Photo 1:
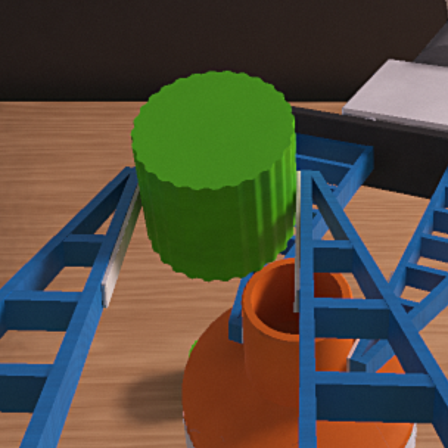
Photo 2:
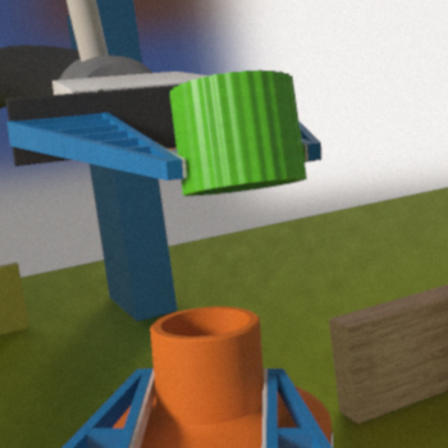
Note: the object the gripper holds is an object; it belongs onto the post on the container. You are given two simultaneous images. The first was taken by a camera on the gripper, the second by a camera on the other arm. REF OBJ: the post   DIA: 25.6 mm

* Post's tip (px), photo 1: (296, 296)
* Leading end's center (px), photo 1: (222, 215)
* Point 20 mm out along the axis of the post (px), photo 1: (294, 226)
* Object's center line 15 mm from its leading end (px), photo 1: (217, 164)
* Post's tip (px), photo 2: (205, 321)
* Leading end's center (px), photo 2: (245, 187)
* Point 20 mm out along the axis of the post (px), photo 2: (199, 237)
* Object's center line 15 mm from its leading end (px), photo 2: (237, 128)
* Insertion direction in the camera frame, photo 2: [0.06, 0.99, 0.10]
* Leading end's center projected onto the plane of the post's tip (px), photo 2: (252, 304)
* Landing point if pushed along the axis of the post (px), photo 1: (230, 323)

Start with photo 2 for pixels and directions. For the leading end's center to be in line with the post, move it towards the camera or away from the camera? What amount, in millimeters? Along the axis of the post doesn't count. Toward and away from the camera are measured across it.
11.6 mm towards

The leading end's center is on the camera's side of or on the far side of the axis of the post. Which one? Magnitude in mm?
11.6 mm to the far side

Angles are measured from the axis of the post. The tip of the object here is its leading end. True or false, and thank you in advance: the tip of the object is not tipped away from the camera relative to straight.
True

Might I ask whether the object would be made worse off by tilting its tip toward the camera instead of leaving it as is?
Yes

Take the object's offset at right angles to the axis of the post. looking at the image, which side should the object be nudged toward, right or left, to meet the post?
left

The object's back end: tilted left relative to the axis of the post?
Yes

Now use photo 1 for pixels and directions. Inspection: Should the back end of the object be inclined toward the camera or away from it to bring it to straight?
The back end should be inclined 11° away from the camera.

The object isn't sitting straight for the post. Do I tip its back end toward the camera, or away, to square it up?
Away

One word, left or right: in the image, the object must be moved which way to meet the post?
right

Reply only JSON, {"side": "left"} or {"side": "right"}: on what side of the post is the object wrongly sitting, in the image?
{"side": "left"}
